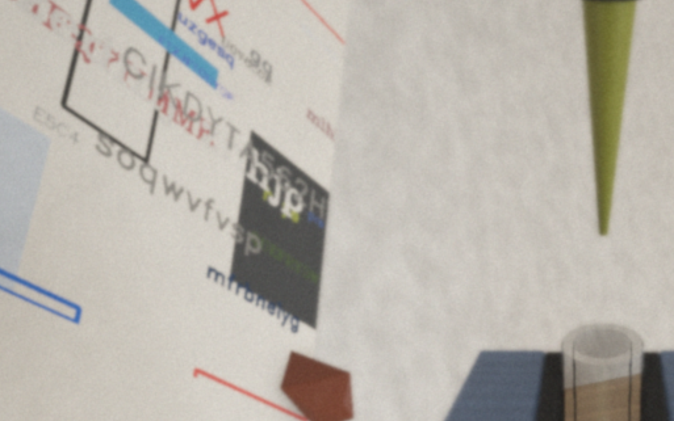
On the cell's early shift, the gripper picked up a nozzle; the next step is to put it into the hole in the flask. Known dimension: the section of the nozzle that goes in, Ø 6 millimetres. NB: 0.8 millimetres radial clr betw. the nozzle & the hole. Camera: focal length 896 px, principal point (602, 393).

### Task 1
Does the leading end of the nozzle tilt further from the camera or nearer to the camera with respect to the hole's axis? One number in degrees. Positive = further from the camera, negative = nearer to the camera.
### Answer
3.1

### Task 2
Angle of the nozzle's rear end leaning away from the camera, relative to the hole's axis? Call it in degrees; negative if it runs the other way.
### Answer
-3.1

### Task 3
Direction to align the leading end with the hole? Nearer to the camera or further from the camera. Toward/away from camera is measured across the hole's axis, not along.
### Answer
nearer

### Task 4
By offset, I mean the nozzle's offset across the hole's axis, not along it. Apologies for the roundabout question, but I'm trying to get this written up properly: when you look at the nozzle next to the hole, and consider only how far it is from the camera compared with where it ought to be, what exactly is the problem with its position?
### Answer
It's too far from the camera

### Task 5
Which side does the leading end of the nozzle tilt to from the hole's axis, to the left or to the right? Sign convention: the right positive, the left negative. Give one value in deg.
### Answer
-1.2

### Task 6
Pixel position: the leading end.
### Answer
(603, 233)

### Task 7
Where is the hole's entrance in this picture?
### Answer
(602, 343)

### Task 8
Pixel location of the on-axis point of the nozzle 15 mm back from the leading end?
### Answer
(606, 114)

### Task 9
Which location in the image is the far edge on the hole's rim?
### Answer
(602, 328)

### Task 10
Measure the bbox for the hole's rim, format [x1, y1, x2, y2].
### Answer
[572, 328, 631, 358]

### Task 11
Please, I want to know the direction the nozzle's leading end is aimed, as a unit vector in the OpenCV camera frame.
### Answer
[-0.02, 0.80, 0.60]

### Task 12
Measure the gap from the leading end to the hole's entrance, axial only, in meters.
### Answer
0.0133

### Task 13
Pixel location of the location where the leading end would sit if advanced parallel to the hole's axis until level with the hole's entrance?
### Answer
(603, 327)
